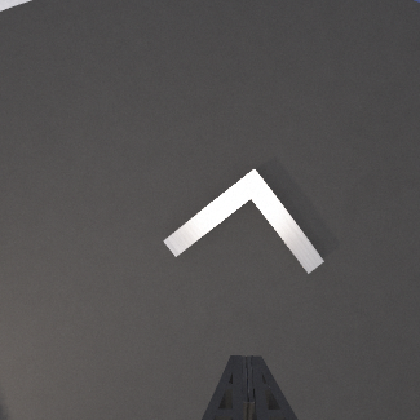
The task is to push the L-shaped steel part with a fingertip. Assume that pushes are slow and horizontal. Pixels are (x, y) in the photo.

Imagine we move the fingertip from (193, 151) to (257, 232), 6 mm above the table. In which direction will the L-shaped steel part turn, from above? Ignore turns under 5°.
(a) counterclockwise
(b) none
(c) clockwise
b

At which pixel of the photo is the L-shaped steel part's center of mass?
(248, 220)
